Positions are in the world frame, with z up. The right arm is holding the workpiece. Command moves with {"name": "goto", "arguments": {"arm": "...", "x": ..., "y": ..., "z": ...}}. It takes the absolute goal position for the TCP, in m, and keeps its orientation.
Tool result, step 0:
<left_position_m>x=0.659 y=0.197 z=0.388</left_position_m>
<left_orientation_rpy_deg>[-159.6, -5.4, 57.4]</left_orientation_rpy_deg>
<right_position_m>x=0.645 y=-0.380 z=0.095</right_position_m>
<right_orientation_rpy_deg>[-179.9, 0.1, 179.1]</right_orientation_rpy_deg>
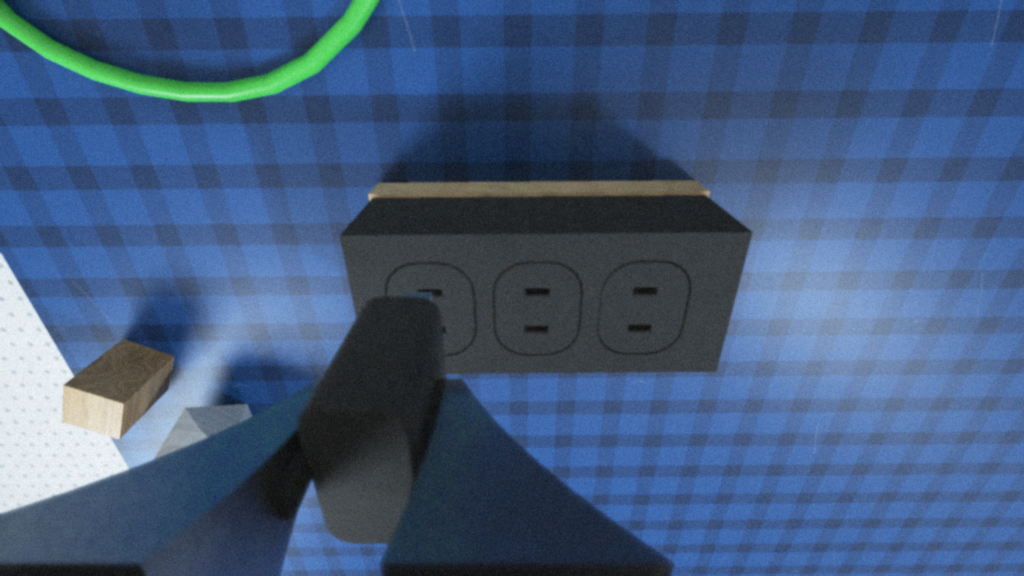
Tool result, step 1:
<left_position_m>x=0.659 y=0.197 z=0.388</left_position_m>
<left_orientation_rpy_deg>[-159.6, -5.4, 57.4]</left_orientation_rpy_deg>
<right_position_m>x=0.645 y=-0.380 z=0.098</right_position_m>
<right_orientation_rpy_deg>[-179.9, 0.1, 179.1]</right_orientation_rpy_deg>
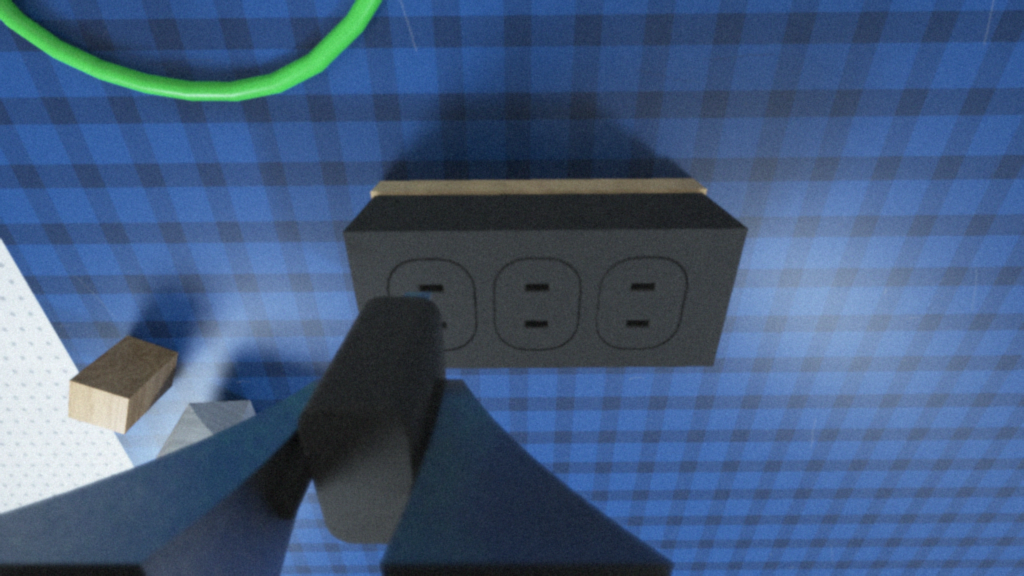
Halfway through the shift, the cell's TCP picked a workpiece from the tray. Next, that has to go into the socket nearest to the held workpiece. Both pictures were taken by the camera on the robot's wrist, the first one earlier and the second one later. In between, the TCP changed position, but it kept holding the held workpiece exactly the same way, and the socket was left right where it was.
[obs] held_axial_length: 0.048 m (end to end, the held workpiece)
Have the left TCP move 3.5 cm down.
{"name": "goto", "arguments": {"arm": "left", "x": 0.659, "y": 0.197, "z": 0.353}}

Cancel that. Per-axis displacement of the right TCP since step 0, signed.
x=0.000 y=0.000 z=0.003

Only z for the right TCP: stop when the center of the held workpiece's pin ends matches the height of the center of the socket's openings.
{"name": "goto", "arguments": {"arm": "right", "x": 0.645, "y": -0.380, "z": 0.076}}
